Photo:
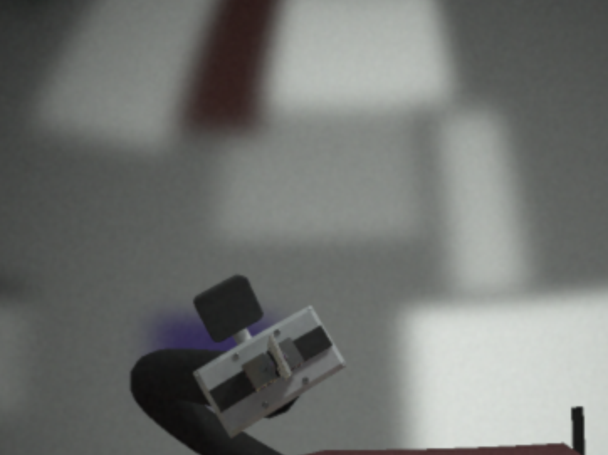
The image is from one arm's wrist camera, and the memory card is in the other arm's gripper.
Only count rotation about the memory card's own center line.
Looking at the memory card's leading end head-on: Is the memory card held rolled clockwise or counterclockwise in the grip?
Clockwise
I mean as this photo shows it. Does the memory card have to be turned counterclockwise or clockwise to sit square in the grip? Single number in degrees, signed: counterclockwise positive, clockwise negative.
5
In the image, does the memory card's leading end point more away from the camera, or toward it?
Toward
